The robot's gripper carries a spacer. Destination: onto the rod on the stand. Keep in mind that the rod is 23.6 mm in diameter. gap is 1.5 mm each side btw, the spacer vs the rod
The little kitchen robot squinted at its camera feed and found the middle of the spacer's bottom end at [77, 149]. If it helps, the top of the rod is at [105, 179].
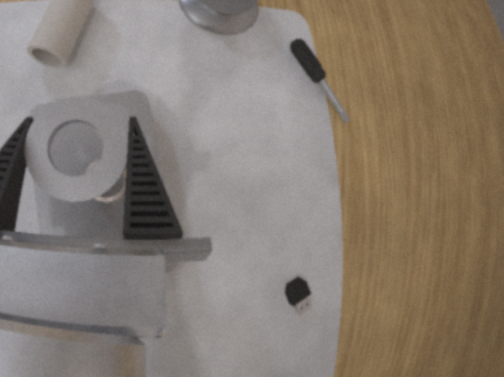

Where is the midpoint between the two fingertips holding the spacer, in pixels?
[80, 120]
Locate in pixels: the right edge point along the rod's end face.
[124, 179]
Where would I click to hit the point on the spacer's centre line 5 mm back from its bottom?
[74, 147]
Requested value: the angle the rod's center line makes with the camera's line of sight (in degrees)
8
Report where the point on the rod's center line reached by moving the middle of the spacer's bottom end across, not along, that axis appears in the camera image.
[102, 174]
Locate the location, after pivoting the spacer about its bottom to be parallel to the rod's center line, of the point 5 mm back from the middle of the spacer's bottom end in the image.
[75, 147]
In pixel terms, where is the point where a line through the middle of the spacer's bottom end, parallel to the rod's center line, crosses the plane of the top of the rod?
[83, 156]
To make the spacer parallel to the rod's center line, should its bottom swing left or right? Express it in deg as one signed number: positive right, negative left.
-3
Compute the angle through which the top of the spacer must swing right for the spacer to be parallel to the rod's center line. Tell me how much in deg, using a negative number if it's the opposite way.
3
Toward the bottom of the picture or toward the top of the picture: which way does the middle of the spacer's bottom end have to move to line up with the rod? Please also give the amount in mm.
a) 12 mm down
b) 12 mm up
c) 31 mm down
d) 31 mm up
a
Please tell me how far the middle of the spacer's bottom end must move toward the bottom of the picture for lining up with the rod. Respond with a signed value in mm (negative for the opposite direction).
12
